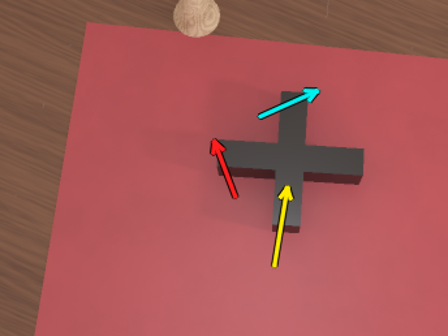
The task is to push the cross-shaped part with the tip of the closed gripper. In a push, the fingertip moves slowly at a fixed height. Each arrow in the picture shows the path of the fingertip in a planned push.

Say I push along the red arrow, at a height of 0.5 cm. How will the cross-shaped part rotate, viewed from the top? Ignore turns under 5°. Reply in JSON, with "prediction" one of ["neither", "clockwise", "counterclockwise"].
{"prediction": "clockwise"}
